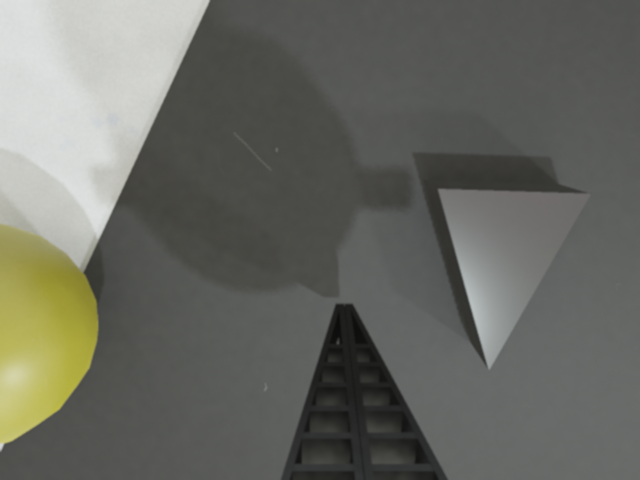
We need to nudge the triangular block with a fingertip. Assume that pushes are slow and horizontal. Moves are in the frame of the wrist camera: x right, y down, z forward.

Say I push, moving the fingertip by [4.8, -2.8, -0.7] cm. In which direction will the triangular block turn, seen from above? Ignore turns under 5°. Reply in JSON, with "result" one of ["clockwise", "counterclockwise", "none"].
{"result": "clockwise"}

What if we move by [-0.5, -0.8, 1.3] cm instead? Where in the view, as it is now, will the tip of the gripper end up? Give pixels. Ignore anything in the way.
[329, 290]

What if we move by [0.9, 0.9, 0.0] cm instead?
[370, 344]
